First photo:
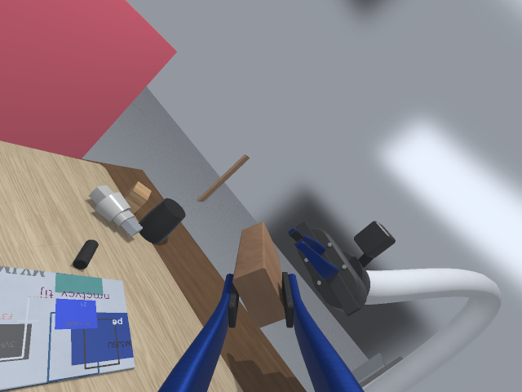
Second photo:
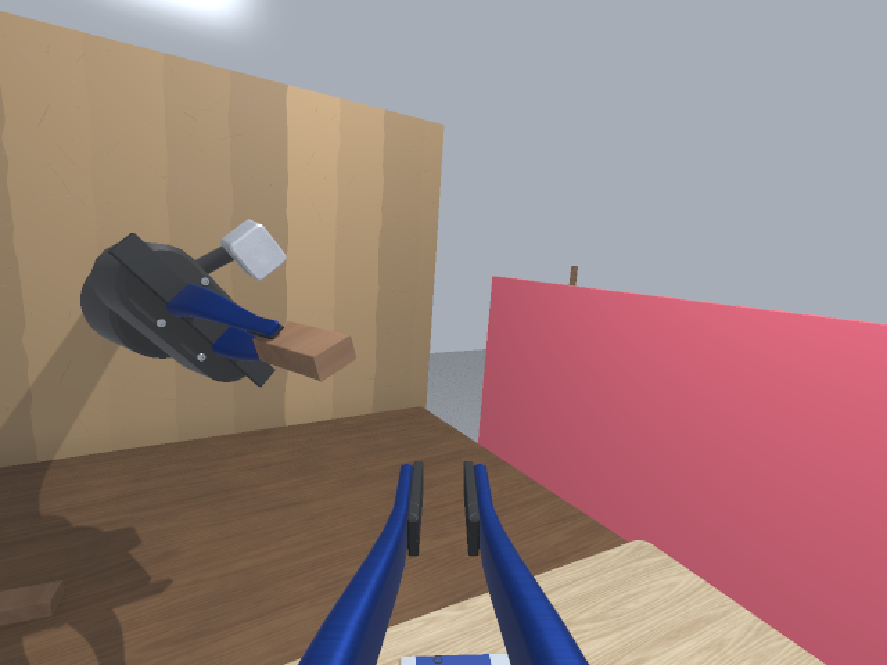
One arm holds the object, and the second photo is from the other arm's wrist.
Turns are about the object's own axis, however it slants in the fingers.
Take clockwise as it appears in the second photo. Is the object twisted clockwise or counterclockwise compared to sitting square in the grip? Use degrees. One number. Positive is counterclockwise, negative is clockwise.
-23.2
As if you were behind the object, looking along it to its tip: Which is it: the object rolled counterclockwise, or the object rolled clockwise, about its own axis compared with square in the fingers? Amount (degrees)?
counterclockwise, 23.2 degrees
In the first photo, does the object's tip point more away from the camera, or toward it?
away
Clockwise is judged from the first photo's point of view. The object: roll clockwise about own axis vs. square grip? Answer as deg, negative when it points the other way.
-23.2
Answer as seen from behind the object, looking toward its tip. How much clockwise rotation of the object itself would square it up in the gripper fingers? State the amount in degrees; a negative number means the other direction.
23.2
